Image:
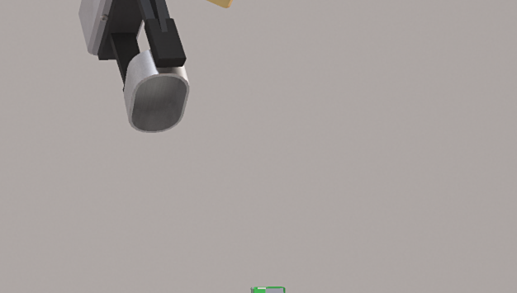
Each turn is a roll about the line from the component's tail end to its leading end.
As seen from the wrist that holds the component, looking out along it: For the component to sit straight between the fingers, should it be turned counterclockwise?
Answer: yes
